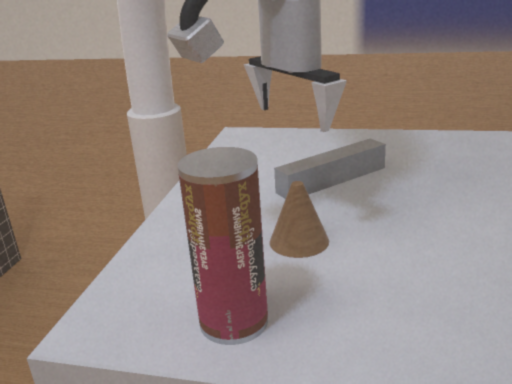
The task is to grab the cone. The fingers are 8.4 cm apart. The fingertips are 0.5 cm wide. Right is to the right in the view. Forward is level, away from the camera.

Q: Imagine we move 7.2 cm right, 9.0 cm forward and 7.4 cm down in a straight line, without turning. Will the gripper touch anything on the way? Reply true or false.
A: false
